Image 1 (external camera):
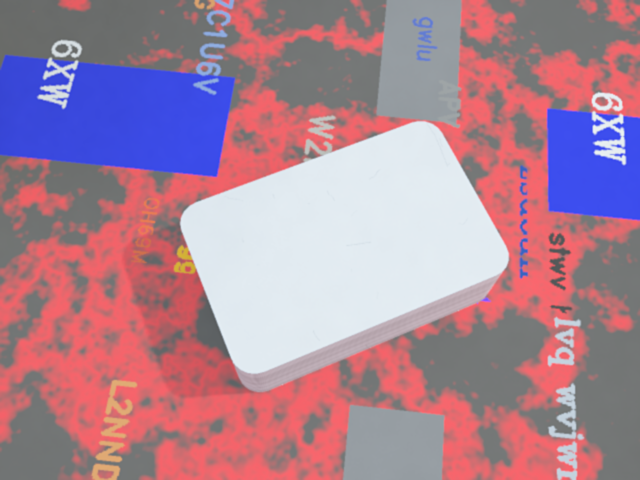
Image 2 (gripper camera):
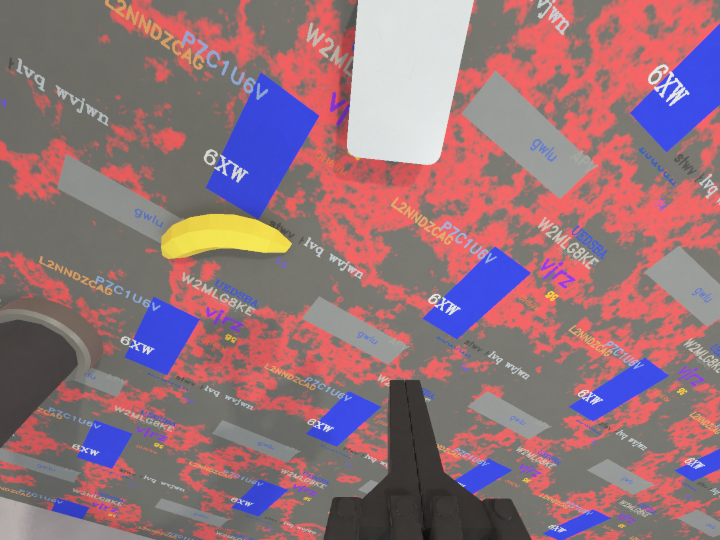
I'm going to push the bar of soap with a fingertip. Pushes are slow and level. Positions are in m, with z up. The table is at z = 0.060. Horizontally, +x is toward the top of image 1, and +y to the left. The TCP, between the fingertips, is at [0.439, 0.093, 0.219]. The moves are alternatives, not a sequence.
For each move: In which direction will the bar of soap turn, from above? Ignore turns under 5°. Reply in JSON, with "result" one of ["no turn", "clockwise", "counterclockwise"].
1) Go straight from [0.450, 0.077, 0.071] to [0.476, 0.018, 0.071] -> {"result": "no turn"}
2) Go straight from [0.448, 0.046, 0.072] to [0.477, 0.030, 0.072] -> {"result": "clockwise"}
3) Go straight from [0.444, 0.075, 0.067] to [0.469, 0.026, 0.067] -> {"result": "no turn"}
